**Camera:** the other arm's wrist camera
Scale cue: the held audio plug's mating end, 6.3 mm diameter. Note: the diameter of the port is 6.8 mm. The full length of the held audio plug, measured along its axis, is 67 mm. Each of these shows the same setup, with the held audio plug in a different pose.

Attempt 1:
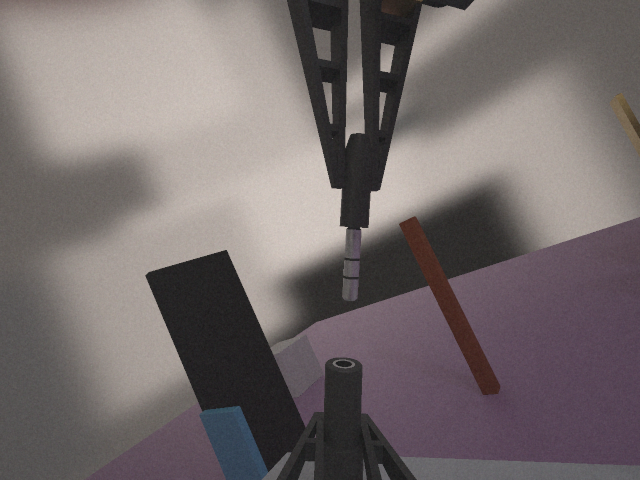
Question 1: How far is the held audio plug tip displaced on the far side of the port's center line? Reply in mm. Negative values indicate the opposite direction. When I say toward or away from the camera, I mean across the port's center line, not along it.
0
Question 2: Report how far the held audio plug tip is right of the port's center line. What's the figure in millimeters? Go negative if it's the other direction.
2
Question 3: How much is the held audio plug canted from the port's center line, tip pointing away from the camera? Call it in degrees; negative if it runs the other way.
2
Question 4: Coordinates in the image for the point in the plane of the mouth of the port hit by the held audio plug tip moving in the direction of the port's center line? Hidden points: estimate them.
(347, 363)
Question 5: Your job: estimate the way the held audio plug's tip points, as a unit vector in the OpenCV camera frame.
[-0.05, 1.00, 0.06]

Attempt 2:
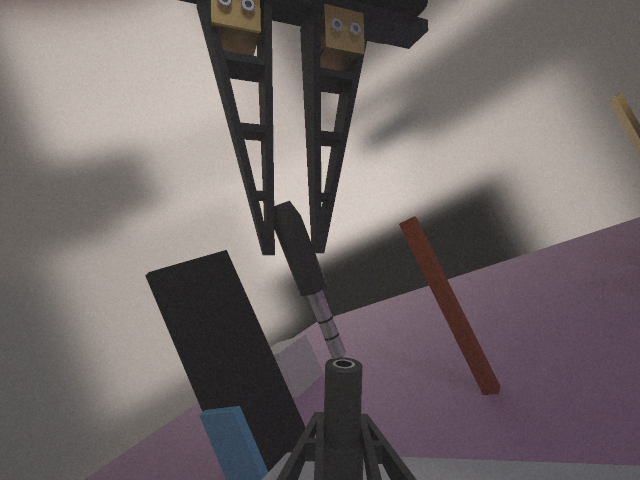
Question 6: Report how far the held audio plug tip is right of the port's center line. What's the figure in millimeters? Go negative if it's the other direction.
-2
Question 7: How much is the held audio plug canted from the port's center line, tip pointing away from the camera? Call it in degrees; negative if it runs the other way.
7
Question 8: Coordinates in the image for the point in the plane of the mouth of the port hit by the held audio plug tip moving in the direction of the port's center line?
(339, 363)
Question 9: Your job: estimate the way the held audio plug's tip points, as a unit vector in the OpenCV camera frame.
[0.35, 0.93, 0.11]

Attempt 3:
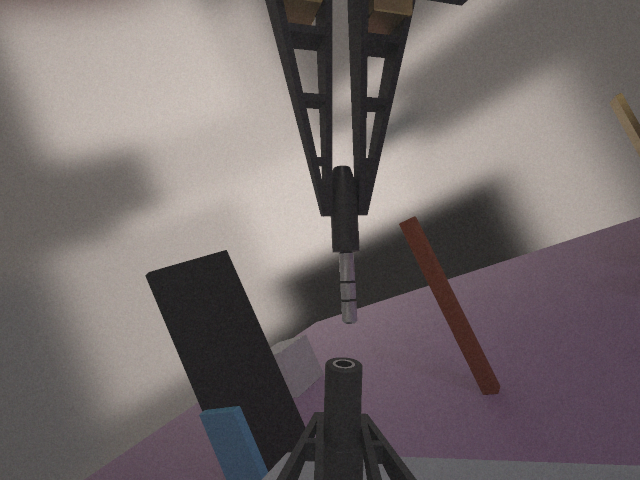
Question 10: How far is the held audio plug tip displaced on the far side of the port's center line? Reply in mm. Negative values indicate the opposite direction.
2
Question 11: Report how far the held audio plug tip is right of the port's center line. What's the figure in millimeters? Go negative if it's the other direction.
2
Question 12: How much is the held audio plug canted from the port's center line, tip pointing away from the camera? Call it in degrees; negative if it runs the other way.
-7
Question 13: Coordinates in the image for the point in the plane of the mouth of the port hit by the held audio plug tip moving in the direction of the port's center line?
(348, 362)
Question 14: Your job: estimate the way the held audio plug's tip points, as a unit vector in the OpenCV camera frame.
[0.04, 0.99, -0.12]

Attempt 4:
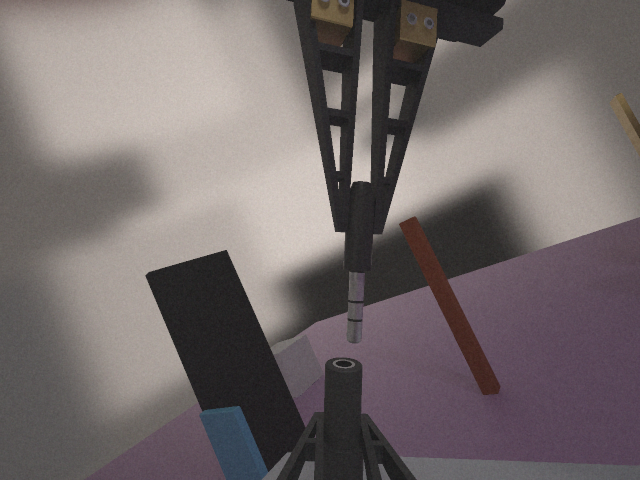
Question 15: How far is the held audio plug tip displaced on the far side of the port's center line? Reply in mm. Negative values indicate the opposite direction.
2
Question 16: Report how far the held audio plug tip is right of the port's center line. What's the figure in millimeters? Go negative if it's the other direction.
4
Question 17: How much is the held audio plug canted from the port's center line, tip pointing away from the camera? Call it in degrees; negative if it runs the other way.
-3
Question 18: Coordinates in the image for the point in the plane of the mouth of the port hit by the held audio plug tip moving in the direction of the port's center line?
(353, 362)
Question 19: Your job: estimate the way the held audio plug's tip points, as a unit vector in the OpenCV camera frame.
[-0.05, 1.00, -0.03]
